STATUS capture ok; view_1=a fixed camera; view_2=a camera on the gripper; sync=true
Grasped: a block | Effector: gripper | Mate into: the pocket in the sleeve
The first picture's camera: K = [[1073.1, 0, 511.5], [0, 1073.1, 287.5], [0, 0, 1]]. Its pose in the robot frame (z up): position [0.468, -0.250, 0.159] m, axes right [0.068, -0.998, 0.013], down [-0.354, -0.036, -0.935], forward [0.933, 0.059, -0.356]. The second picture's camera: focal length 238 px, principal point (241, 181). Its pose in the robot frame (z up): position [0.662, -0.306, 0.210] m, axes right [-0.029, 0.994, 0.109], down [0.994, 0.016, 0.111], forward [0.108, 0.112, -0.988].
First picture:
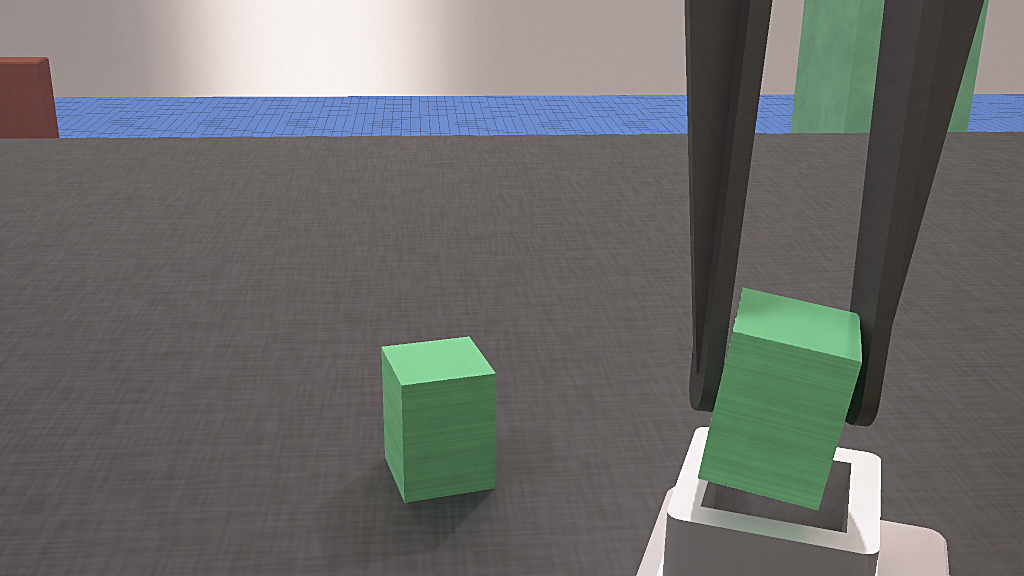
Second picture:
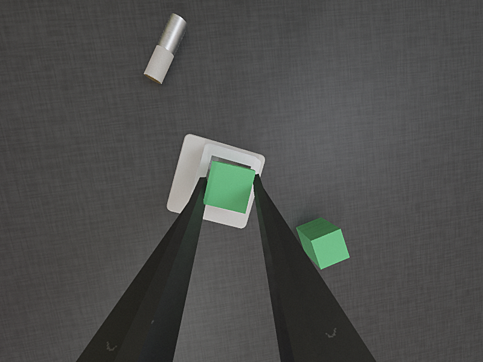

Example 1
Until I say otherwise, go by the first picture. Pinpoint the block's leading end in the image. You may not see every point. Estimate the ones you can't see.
(760, 464)

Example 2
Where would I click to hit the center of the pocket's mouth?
(778, 483)

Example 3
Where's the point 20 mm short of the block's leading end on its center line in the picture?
(781, 386)

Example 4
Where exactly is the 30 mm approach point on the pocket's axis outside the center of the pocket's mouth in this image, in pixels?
(792, 362)

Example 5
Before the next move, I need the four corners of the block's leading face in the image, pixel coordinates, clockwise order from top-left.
(709, 423), (819, 451), (818, 510), (697, 478)

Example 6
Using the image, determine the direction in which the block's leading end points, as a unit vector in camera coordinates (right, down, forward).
[-0.14, 0.91, 0.39]

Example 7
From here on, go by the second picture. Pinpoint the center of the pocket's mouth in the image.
(226, 180)

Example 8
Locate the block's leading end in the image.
(232, 182)

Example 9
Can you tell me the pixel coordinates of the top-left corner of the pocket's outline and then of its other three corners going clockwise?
(211, 155), (251, 166), (240, 205), (200, 194)

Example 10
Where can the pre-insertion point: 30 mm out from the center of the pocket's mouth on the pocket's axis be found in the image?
(228, 185)

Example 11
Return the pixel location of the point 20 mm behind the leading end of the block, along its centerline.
(230, 185)

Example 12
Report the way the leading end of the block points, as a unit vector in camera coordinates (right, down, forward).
[0.02, -0.08, 1.00]

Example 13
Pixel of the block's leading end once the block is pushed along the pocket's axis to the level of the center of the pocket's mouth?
(231, 181)

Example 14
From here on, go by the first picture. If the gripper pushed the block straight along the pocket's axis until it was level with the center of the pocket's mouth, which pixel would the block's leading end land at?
(759, 480)

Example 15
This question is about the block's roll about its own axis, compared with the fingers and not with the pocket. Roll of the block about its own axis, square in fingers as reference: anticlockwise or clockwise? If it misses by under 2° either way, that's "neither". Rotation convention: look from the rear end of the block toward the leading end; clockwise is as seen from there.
Clockwise

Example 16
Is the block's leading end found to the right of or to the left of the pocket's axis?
Left

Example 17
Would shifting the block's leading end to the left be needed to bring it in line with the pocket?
No

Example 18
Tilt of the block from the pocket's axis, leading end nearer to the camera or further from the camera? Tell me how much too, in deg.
0°

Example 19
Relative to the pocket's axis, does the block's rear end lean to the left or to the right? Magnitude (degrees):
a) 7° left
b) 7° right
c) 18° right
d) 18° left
b

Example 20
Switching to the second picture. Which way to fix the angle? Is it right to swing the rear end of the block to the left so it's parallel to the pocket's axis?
No
